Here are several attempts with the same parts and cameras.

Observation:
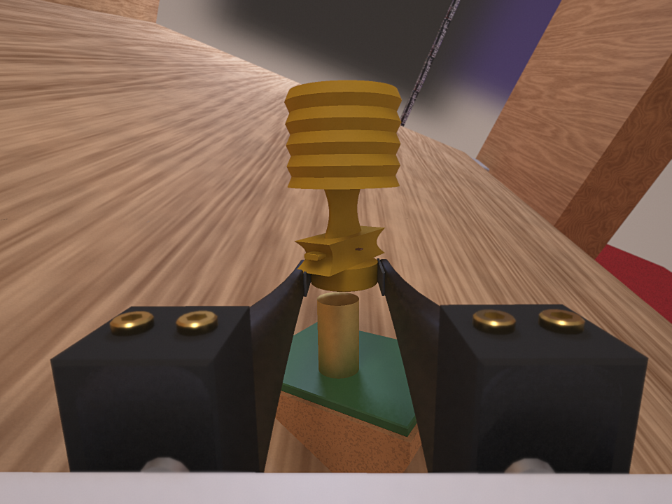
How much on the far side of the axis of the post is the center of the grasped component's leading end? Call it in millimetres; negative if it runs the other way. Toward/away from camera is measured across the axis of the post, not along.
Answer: 1.5
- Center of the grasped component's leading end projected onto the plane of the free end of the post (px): [344, 297]
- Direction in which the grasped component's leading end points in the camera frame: [0.01, 0.98, 0.21]
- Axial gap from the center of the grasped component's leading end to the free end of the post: 6.3 mm

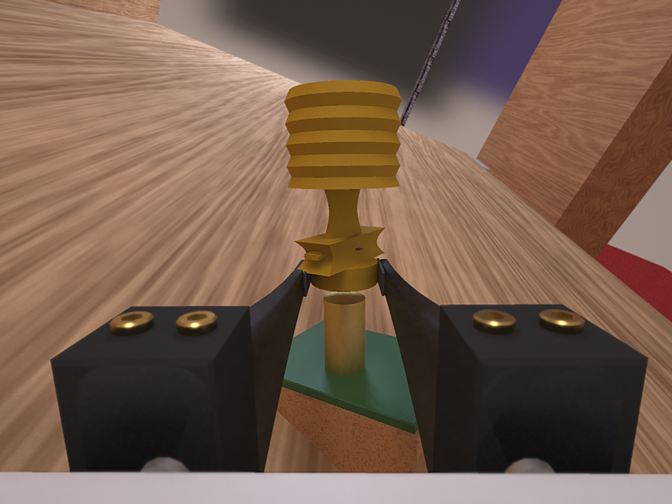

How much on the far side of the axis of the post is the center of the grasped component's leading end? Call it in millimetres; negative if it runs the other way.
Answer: 0.0
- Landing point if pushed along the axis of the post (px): [344, 297]
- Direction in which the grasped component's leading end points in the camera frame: [0.01, 0.98, 0.21]
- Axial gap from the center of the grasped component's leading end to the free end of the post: 6.3 mm
